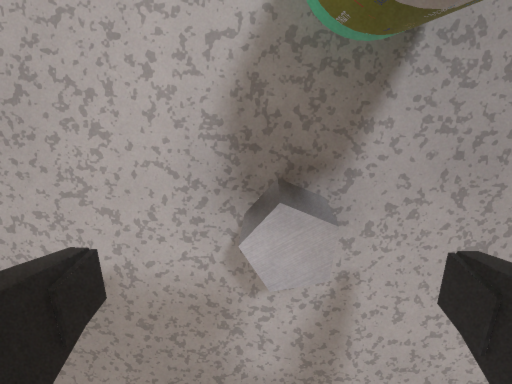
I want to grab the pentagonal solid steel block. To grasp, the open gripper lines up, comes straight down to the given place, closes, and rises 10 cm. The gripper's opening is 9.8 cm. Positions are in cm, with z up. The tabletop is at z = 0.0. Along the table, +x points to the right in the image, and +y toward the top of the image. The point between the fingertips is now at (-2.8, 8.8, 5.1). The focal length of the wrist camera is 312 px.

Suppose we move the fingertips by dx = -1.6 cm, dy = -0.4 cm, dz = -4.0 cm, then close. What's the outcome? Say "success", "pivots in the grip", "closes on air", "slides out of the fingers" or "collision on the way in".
success

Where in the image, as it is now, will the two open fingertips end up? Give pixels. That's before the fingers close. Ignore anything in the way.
(115, 227) and (348, 229)
